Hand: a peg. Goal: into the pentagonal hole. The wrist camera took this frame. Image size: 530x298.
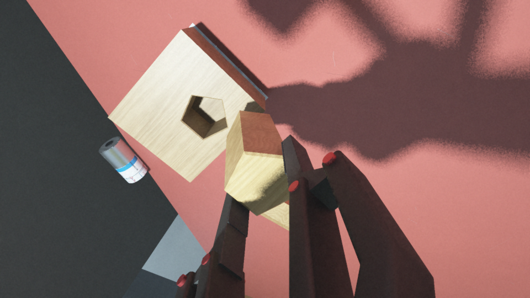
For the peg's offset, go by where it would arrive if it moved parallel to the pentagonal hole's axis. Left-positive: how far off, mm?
-35.8 mm
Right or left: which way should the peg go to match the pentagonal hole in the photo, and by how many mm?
Left, 35.8 mm
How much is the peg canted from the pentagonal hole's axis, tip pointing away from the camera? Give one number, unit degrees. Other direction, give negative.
6
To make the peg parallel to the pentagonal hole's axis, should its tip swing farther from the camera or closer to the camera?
Closer
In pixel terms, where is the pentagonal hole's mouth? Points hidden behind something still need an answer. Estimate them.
(205, 117)
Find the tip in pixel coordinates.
(251, 131)
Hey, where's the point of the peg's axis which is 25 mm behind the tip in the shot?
(253, 142)
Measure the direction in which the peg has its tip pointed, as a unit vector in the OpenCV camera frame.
[-0.10, -0.34, 0.93]
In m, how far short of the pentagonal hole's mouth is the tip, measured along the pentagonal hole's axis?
0.0156 m
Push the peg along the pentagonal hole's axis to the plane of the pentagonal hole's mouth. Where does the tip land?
(252, 124)
